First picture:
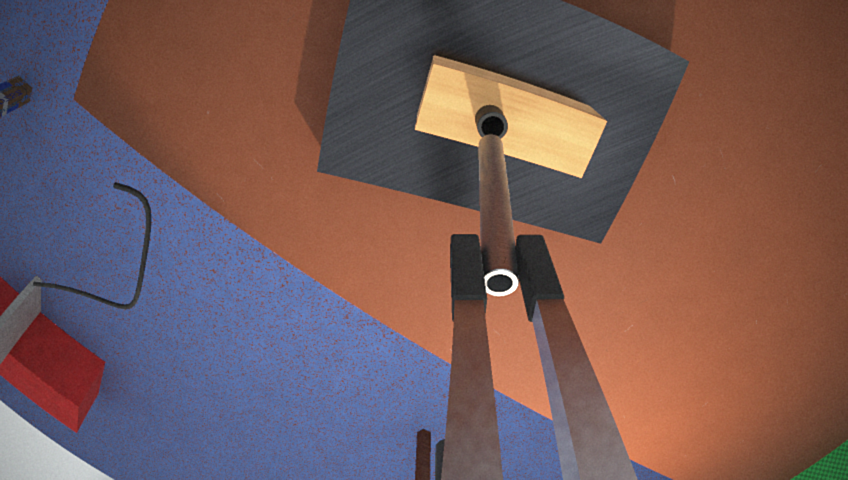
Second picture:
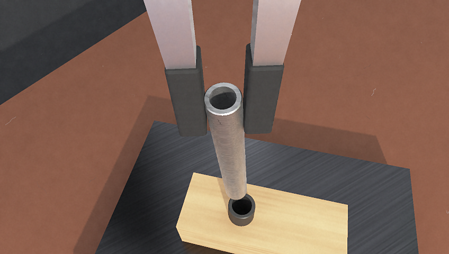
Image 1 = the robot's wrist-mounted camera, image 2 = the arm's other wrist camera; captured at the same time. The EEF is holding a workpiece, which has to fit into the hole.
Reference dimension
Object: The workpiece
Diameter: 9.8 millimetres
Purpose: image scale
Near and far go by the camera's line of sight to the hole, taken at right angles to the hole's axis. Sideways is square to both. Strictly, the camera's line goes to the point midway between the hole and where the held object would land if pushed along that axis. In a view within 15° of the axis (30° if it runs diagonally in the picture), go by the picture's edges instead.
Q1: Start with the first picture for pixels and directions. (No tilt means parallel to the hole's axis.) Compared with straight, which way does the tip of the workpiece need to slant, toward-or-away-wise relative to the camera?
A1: Away from the camera
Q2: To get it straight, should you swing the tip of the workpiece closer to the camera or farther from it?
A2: farther
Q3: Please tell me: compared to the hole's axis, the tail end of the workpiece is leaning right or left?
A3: left
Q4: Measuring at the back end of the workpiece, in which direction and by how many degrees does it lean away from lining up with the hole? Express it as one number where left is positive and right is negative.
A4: +5.9°
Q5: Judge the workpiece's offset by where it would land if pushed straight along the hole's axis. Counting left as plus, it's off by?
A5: 3 mm
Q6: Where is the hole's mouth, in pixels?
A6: (492, 127)
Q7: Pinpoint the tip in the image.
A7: (490, 145)
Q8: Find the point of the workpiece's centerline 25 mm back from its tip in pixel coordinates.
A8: (493, 178)
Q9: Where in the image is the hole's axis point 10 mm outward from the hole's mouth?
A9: (495, 134)
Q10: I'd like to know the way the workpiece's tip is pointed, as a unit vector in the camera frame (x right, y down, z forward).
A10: [0.08, -0.65, 0.76]
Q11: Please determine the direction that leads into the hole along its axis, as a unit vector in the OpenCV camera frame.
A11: [0.01, -0.56, 0.83]
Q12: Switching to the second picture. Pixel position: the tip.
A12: (236, 189)
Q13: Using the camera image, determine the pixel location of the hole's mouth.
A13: (241, 205)
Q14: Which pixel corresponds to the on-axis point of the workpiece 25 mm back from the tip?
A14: (233, 169)
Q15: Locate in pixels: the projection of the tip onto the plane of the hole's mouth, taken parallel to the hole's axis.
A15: (235, 206)
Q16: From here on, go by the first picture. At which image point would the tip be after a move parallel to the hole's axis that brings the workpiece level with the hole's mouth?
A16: (485, 128)
